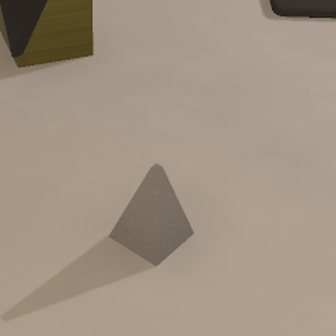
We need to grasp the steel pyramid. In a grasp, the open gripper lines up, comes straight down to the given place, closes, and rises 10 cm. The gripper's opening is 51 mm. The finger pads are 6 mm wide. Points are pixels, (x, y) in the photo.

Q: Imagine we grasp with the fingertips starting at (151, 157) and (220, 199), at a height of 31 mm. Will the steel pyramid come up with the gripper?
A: No
